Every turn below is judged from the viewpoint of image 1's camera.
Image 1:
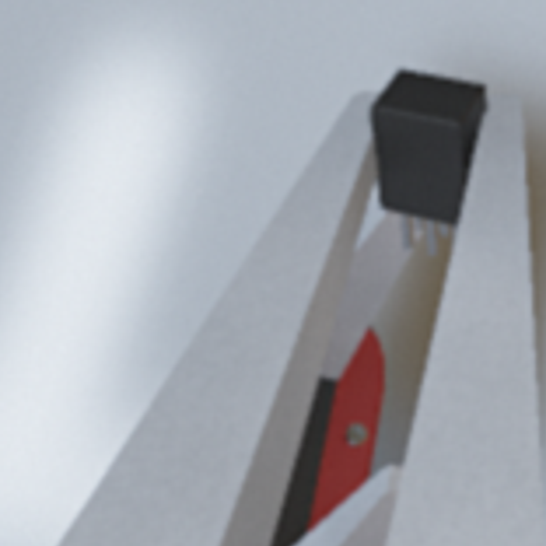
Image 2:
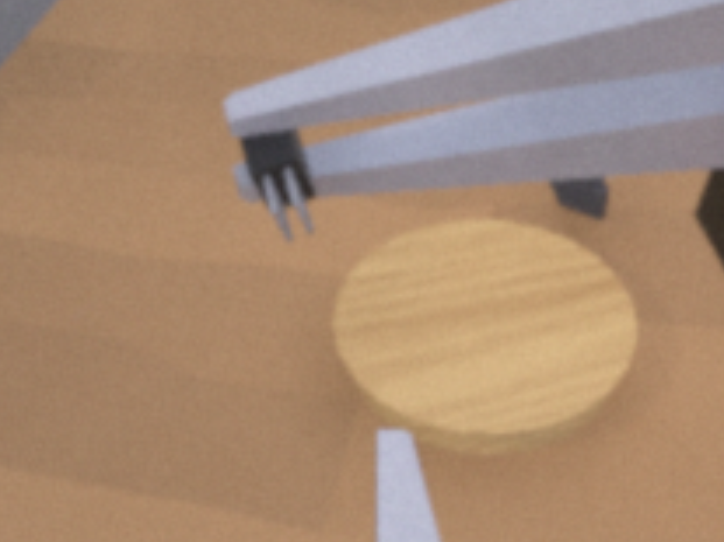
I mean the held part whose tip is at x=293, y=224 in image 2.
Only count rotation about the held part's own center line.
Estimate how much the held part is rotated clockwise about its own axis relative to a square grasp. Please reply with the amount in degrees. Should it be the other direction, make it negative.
14
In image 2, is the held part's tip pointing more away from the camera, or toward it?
Toward
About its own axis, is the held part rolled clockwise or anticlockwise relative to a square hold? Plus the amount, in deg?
14° clockwise
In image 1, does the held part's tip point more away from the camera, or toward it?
Away
